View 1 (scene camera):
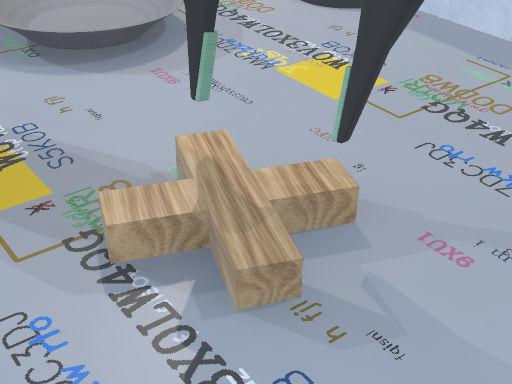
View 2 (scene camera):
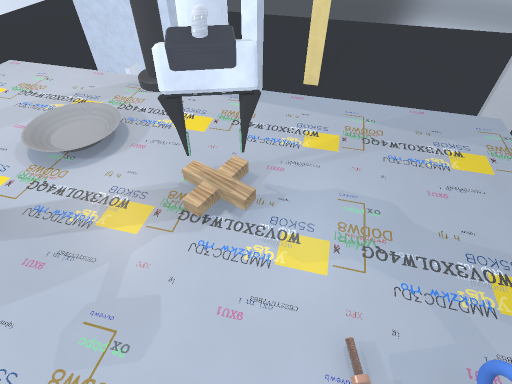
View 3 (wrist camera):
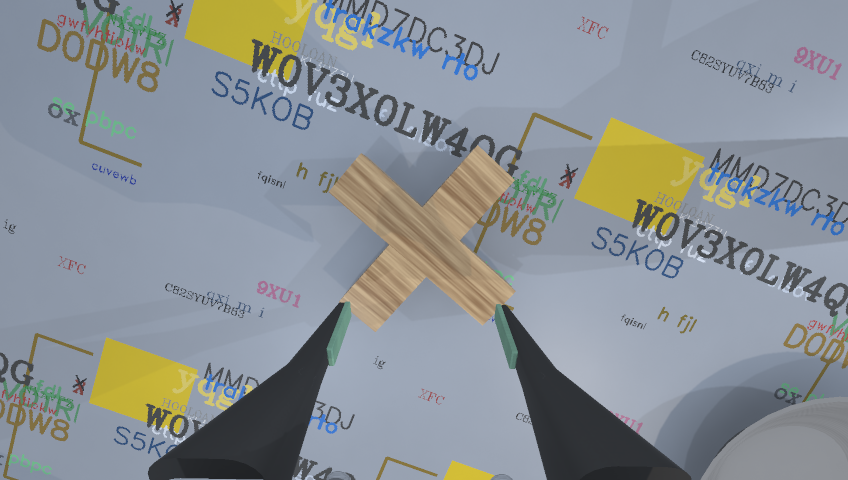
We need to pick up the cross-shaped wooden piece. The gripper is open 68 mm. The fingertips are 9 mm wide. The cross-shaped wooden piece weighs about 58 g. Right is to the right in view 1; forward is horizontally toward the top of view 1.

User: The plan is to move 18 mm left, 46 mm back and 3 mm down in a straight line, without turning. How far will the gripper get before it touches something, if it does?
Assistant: All the way
